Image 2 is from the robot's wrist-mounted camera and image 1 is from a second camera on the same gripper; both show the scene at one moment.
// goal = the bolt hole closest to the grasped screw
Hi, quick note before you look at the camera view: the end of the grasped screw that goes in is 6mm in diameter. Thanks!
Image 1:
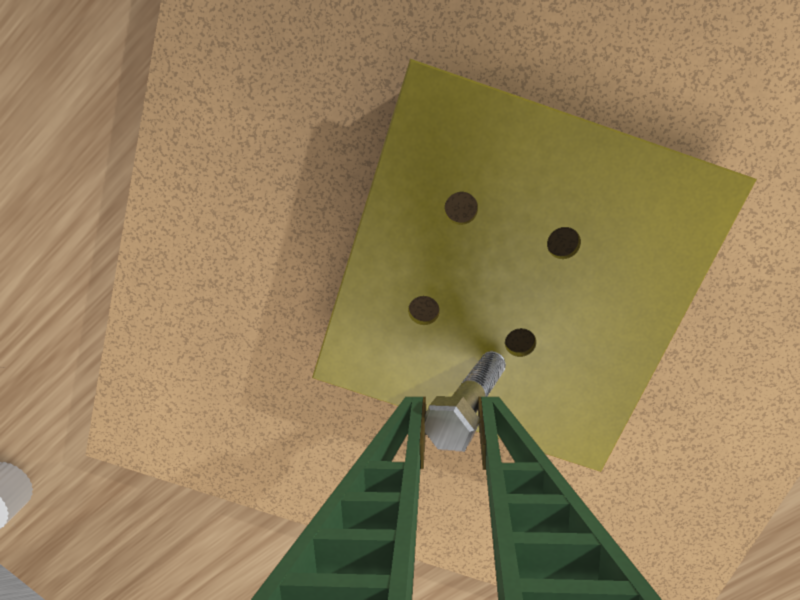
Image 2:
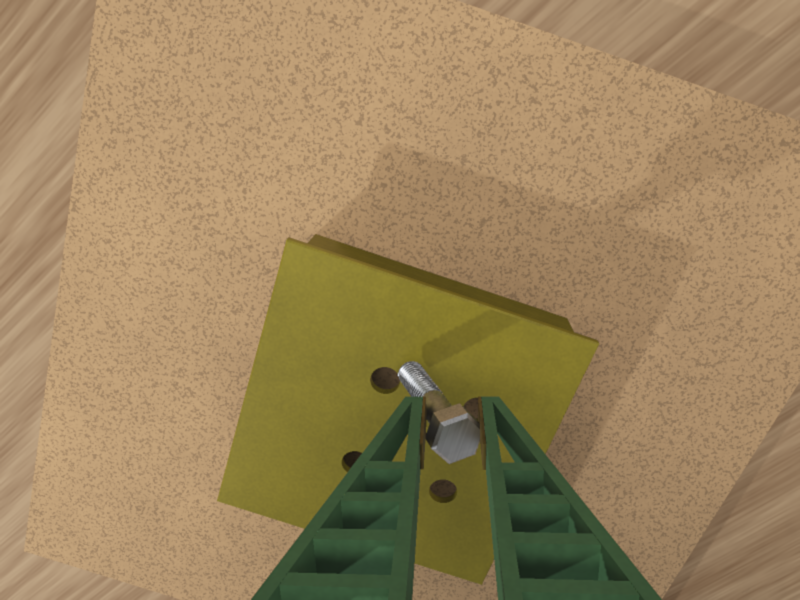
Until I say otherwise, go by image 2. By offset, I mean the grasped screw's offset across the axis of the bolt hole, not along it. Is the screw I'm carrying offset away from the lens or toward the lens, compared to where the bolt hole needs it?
It's offset toward the lens.
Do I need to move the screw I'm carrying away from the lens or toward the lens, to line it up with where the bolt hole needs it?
I need to move it away from the lens.
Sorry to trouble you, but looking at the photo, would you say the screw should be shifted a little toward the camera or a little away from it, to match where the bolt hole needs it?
away
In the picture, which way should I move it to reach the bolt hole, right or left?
left
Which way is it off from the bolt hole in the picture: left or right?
Right
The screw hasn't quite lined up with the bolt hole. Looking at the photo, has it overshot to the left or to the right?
It has overshot to the right.
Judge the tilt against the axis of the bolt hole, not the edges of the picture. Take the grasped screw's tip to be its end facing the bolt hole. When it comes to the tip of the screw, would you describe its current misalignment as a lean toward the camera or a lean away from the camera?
Away
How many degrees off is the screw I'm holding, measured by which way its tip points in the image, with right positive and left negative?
-21°
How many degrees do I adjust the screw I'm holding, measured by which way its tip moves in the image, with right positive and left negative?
21°
